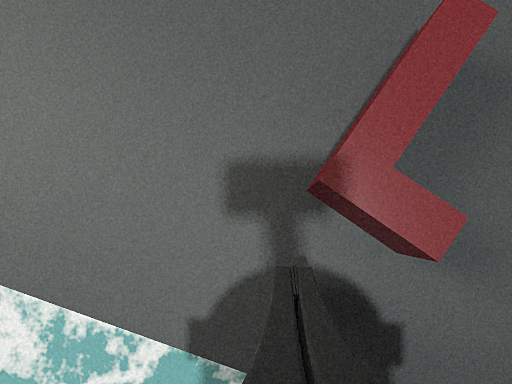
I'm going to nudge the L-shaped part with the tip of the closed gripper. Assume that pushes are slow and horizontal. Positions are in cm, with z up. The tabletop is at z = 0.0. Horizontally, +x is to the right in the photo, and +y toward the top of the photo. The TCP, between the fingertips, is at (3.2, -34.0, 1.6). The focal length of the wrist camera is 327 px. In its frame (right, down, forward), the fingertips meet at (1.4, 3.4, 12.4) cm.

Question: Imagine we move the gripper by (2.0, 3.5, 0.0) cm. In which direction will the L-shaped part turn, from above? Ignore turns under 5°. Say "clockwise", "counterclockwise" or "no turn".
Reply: no turn

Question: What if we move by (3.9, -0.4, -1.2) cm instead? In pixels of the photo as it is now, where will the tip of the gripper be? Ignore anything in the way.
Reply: (386, 286)
